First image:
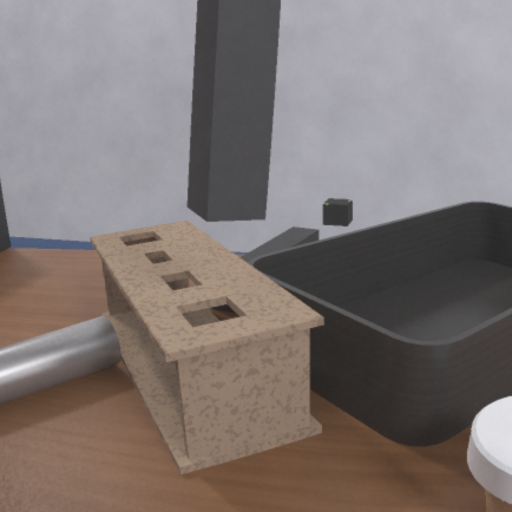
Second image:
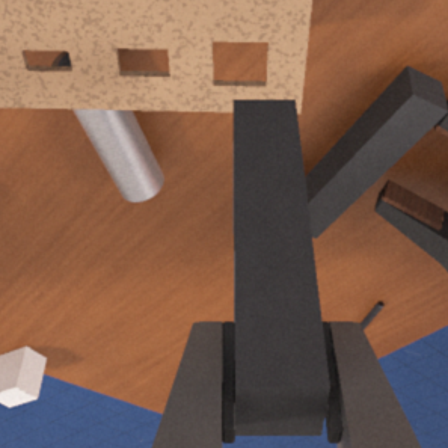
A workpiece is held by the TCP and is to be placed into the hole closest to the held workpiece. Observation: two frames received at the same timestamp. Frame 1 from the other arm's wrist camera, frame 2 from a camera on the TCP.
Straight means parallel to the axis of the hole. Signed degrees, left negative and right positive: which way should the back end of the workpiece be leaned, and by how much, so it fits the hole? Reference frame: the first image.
-7°

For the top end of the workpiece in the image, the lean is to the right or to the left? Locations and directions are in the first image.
right

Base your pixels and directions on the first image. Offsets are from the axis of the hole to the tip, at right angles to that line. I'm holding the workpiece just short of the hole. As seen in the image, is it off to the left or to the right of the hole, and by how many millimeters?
To the right, 6 mm

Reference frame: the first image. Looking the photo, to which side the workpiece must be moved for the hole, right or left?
Left

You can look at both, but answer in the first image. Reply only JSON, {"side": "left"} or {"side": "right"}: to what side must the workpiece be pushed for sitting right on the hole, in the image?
{"side": "left"}

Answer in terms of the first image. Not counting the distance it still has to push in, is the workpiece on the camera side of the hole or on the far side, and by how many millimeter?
On the camera side, 5 mm.

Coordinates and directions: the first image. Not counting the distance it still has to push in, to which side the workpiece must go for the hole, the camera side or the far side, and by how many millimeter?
To the far side, 5 mm.
